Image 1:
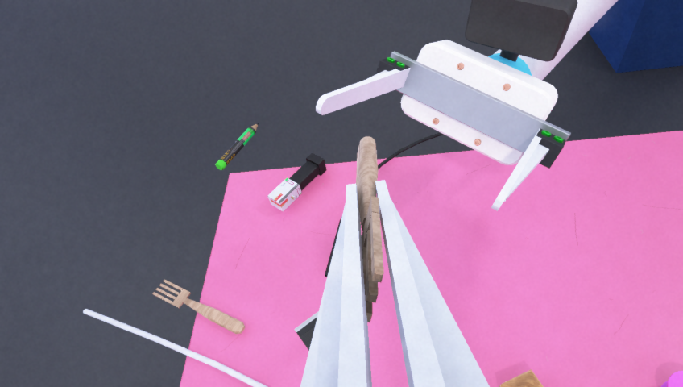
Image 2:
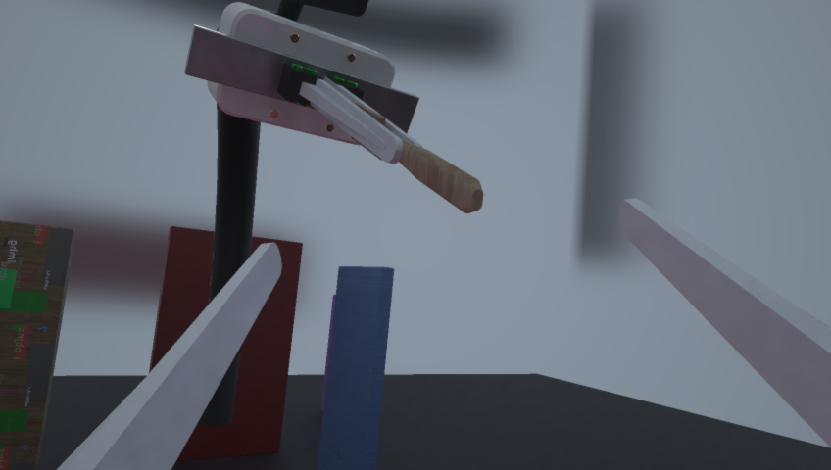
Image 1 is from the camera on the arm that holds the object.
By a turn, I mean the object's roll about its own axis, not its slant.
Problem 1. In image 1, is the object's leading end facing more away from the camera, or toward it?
Away

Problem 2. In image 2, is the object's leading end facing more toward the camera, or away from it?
Toward

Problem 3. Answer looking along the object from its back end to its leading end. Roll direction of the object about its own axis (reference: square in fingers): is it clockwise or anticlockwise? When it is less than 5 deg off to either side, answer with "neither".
Clockwise
